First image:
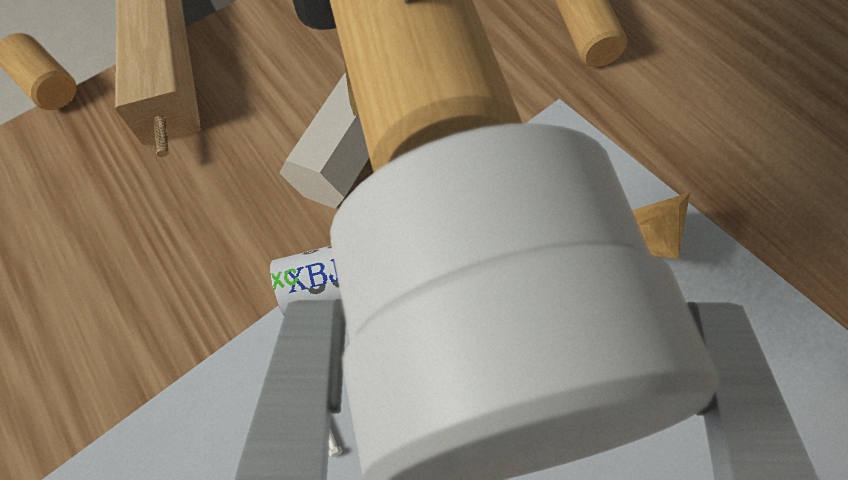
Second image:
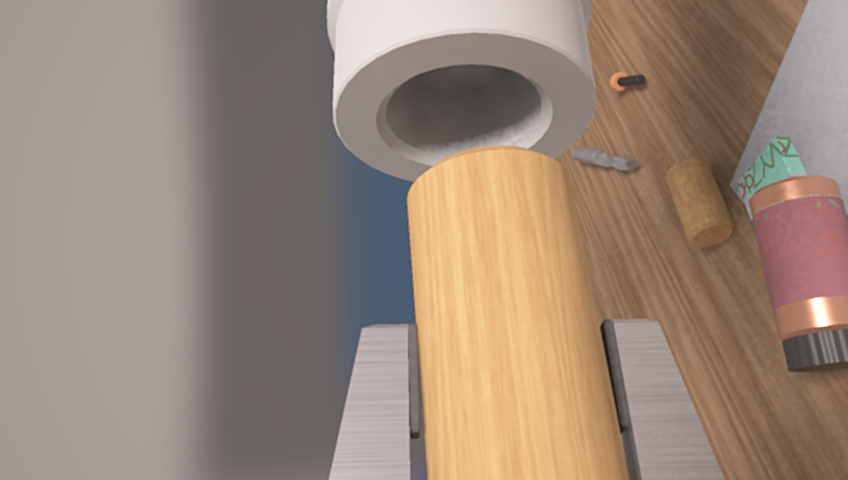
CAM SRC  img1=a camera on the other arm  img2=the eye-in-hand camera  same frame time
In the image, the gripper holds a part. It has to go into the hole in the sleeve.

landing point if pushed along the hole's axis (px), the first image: (470, 222)
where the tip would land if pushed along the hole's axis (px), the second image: (482, 121)
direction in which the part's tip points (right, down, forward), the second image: [-0.07, -0.90, 0.43]
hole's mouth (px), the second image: (463, 121)
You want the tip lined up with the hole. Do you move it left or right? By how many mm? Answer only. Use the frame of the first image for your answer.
right, 0.6 mm
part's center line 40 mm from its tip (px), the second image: (523, 459)
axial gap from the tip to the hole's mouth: 11.2 mm
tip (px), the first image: (451, 160)
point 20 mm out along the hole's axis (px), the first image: (438, 104)
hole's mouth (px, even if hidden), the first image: (471, 212)
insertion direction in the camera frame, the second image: [-0.03, -0.90, 0.43]
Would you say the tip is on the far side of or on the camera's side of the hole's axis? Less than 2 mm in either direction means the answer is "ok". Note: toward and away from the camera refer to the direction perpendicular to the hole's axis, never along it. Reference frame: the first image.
far side
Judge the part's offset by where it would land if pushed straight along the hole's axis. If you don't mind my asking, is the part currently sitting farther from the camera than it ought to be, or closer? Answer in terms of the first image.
farther
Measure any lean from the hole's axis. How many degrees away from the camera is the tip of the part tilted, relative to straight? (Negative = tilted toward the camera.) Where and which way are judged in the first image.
-3°
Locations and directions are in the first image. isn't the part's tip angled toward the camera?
yes
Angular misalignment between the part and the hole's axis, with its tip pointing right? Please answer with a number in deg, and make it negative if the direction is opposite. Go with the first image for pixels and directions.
1
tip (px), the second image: (487, 183)
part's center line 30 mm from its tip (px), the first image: (407, 27)
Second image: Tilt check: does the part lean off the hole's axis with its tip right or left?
left
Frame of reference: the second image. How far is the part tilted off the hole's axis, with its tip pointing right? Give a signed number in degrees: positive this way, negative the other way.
-3
